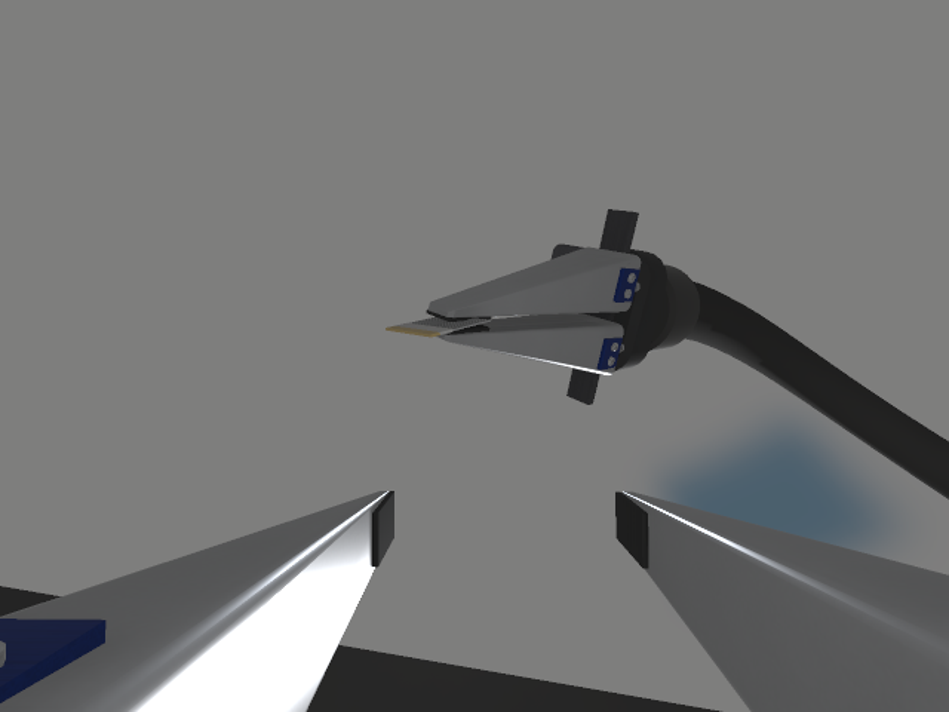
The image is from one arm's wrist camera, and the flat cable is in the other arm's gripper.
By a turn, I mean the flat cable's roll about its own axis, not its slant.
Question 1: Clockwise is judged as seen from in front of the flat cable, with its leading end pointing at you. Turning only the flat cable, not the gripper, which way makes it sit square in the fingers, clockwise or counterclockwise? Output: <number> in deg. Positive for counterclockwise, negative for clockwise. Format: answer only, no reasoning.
-11

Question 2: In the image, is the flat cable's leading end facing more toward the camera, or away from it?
Toward
